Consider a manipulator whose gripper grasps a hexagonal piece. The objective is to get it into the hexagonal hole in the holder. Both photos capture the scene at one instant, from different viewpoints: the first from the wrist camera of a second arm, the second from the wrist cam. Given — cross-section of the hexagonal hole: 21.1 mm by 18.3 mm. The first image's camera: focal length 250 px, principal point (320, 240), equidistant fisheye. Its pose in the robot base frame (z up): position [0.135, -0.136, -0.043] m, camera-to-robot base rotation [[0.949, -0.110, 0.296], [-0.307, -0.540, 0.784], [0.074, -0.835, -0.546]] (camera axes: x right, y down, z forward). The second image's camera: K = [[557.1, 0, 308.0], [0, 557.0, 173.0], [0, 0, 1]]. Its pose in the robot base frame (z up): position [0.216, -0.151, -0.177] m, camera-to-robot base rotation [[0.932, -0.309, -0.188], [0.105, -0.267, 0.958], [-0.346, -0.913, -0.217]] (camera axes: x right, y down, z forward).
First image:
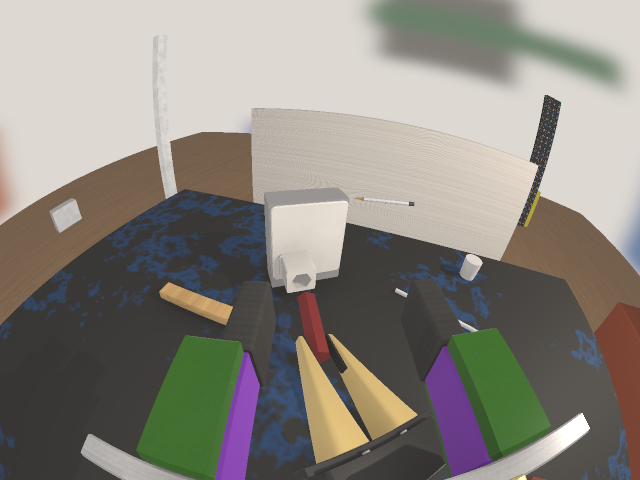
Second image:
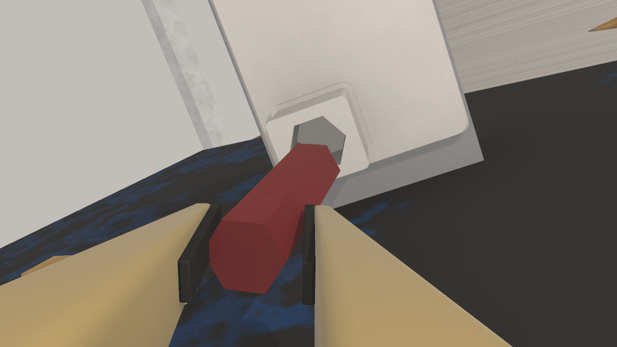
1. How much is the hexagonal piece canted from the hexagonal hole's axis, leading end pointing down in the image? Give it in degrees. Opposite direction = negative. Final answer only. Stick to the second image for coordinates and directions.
-2
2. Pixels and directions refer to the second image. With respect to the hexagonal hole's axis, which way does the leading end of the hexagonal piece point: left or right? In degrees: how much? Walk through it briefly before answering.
Leading end at (312, 168)
50 mm back along its center line: (264, 229)
If it were straight, that would be at (294, 224)
The difference has a component of 29.7 px left
At about 4.33 px/mm, that's 29.7 / 4.33 = 6.9 mm
Its tail end leans asin(6.9 / 50) = 8° that way, so its leading end points right
Answer: right, 8 degrees
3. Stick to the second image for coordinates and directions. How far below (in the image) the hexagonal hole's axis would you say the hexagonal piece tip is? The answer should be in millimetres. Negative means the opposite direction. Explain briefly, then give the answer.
Leading end at (312, 168), hexagonal hole at (317, 145)
Gap along the axis ≈ 21.4 mm
Pushed straight in, it lands at (316, 153)
Its miss has a component of 7.8 px down in the image
Scale that way ≈ 2.79 px/mm
Offset = 7.8 / 2.79 = 2.8 mm
Answer: +2.8
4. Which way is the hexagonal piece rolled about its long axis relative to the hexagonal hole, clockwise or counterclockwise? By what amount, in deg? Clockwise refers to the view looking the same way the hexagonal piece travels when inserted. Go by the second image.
clockwise, 21 degrees
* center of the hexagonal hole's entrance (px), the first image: (301, 281)
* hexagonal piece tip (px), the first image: (306, 298)
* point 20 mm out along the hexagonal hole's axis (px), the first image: (307, 295)
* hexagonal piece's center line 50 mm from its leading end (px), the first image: (316, 342)
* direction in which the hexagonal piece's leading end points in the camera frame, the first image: [-0.19, -0.54, 0.82]
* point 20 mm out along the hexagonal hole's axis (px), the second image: (312, 158)
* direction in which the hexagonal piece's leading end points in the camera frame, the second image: [0.22, -0.29, 0.93]
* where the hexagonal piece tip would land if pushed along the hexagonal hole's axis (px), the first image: (300, 283)
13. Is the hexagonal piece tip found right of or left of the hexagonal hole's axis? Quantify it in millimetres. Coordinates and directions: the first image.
left, 1.8 mm
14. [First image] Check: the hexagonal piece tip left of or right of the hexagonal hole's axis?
left
